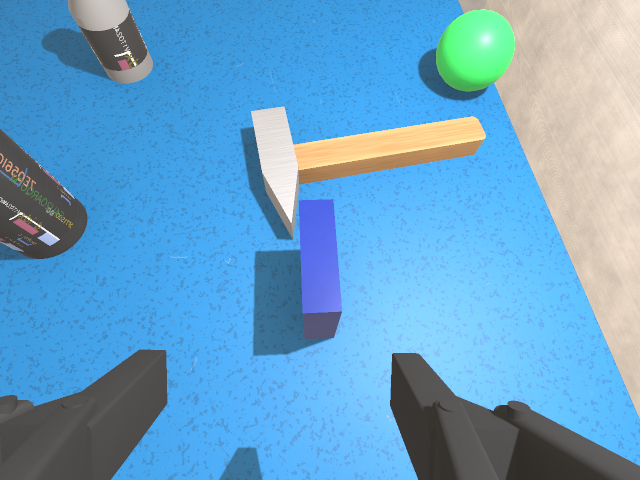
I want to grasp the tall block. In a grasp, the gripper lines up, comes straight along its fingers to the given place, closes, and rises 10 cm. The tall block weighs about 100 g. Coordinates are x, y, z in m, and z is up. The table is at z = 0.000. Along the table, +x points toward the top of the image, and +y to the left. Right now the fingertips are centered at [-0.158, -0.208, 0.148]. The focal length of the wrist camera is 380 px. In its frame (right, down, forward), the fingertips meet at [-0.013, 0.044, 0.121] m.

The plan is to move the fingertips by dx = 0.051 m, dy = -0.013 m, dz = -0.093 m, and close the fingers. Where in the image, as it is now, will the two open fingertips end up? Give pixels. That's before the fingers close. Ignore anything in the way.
[257, 299] and [376, 301]

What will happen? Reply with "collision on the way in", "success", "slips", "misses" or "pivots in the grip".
success

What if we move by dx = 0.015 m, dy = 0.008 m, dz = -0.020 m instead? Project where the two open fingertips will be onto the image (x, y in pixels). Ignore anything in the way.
[170, 340] and [357, 343]

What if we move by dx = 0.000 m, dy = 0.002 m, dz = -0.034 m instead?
[190, 384] and [369, 386]
